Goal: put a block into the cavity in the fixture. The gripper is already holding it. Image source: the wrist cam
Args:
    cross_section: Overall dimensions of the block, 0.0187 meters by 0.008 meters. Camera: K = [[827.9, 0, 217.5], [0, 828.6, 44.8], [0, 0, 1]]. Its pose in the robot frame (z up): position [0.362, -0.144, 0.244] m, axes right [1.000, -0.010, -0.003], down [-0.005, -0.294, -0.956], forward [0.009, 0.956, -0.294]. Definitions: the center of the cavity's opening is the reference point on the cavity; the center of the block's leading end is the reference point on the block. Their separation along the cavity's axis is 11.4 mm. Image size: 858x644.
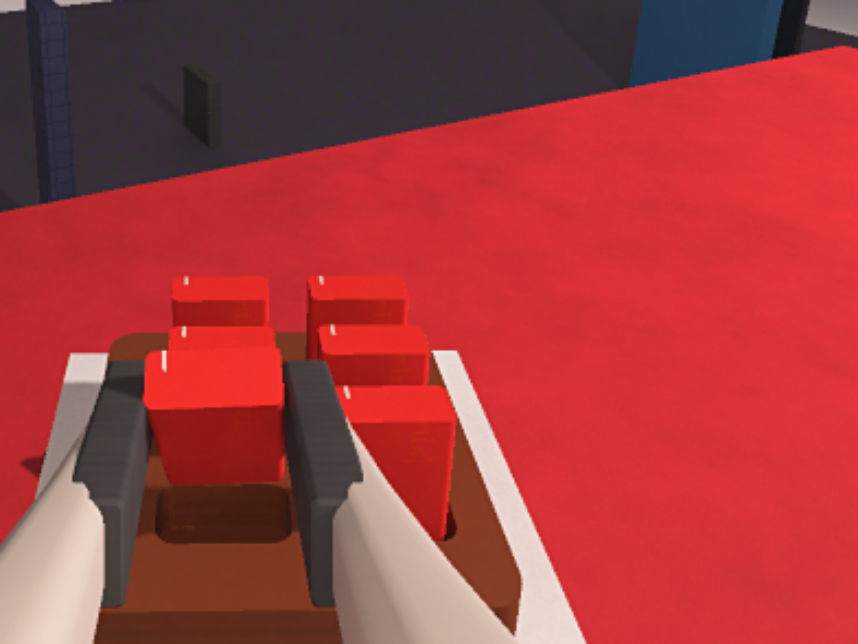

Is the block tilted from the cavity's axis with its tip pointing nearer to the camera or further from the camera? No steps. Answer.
Further
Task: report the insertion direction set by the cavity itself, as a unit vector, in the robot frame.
[0.00, 0.00, -1.00]
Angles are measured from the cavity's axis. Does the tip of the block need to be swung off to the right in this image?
No.
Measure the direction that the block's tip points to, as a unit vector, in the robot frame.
[0.06, 0.47, -0.88]
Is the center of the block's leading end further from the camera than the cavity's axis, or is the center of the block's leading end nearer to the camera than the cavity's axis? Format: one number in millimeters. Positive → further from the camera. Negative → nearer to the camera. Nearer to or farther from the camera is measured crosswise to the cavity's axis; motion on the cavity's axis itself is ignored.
0.1
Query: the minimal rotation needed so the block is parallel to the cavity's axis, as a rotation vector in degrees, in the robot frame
[-28, 4, 0]
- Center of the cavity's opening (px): x=223, y=512
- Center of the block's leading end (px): x=225, y=456
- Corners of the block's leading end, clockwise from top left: x=168, y=433, x=281, y=428, x=284, y=481, x=166, y=486
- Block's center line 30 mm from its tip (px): x=213, y=378
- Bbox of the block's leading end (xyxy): [166, 428, 284, 486]
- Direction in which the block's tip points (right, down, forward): [0.06, 0.71, 0.71]
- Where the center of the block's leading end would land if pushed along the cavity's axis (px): x=225, y=512
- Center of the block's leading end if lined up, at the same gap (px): x=223, y=457
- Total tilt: 28°
